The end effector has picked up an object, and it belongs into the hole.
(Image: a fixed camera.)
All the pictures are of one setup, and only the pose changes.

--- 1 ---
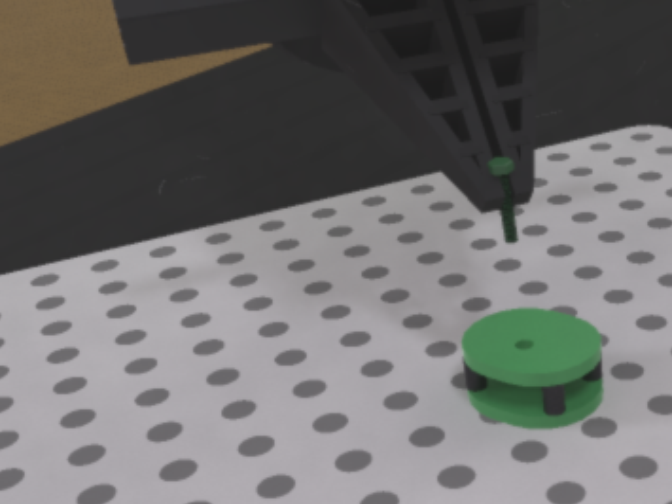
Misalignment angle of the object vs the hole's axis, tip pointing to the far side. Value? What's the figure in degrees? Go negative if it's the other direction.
1
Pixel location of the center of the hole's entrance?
(524, 344)

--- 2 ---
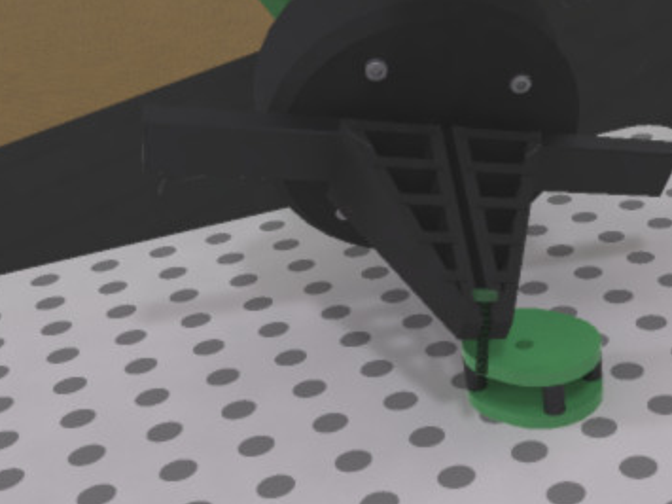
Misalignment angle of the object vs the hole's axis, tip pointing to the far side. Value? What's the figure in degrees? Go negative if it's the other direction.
-20
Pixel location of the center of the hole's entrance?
(524, 344)

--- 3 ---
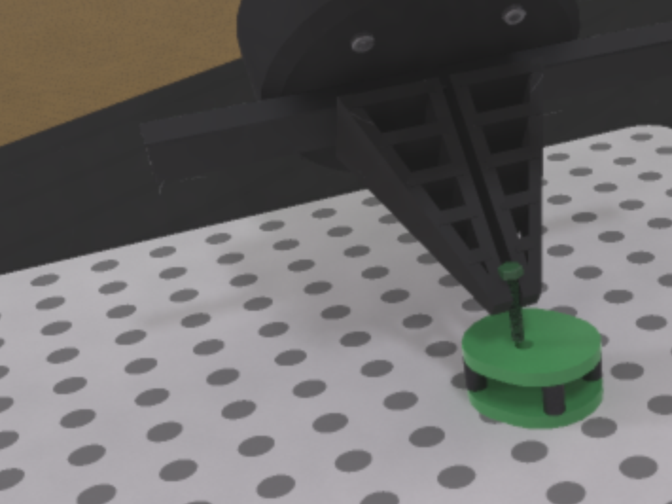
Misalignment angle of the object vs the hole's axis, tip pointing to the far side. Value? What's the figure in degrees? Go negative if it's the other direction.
-1
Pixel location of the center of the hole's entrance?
(524, 344)

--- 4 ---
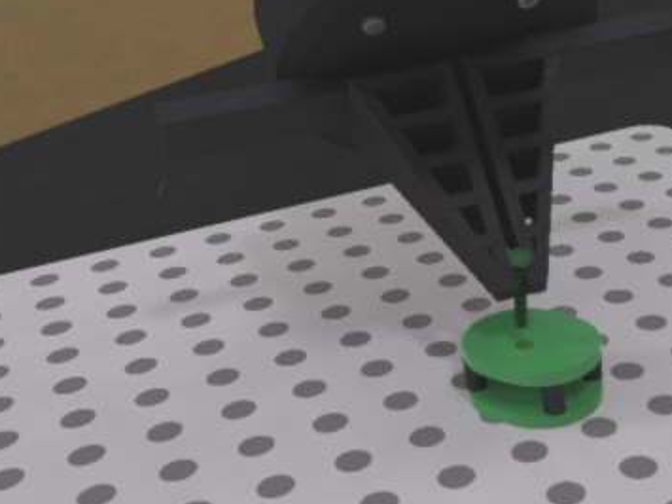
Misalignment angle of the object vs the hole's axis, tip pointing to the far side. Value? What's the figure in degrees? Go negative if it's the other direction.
1
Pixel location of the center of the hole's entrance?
(524, 344)

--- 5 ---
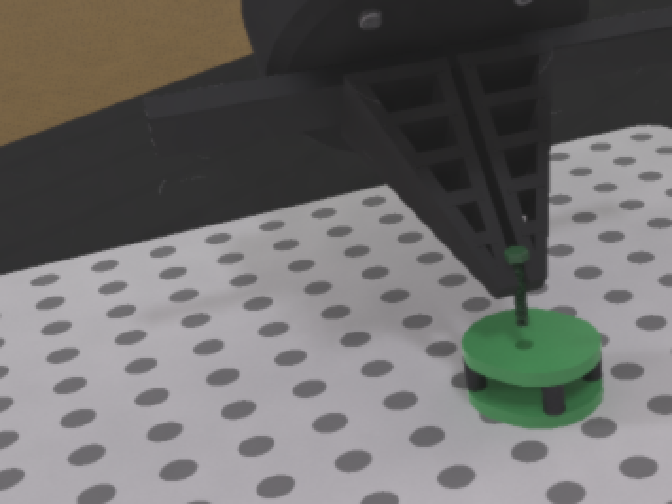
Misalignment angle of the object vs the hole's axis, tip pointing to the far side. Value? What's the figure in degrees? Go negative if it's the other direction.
0
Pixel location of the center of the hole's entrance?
(524, 344)

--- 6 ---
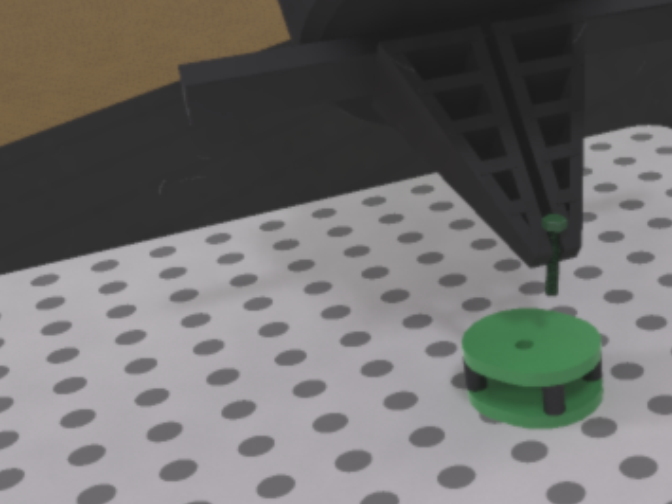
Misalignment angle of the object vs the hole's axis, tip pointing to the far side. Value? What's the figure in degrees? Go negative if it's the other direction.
0
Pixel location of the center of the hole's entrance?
(524, 344)

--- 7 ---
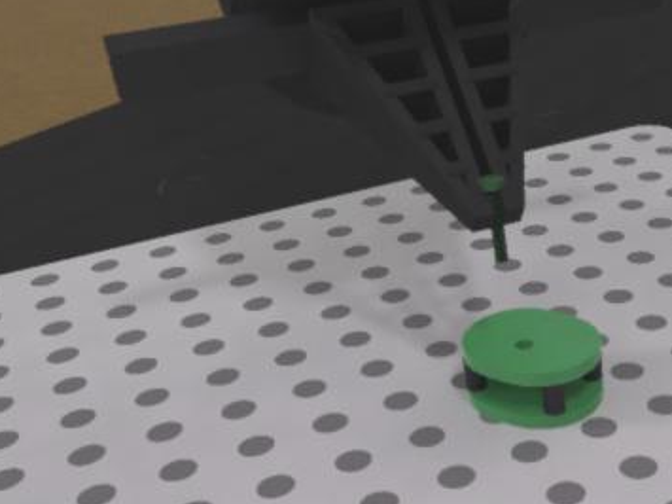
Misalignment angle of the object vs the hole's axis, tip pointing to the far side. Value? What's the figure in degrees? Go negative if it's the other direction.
-6
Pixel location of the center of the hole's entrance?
(524, 344)

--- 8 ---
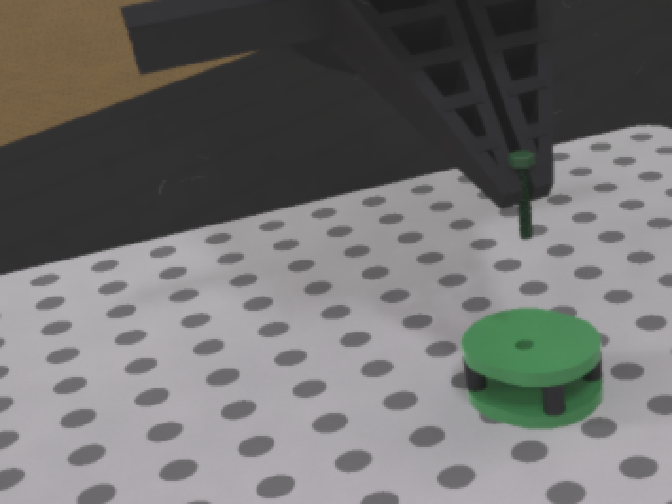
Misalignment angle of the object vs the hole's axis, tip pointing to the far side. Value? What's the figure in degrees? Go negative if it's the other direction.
0
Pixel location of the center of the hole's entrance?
(524, 344)
